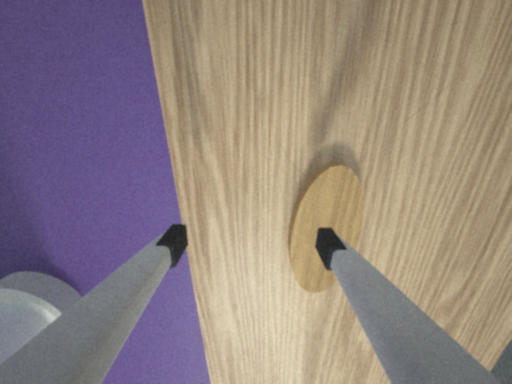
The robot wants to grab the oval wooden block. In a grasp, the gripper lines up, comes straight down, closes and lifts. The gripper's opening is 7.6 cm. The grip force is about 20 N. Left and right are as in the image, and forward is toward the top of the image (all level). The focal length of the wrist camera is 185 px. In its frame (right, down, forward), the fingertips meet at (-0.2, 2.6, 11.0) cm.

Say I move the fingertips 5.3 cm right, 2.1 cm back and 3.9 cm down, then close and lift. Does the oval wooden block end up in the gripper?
Yes.

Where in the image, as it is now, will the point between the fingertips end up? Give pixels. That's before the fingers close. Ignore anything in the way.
(317, 231)

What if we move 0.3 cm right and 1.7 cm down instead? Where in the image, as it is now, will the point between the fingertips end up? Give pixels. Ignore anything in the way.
(256, 223)

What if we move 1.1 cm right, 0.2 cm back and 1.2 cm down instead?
(269, 228)

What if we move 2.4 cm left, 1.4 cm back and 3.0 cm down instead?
(221, 230)
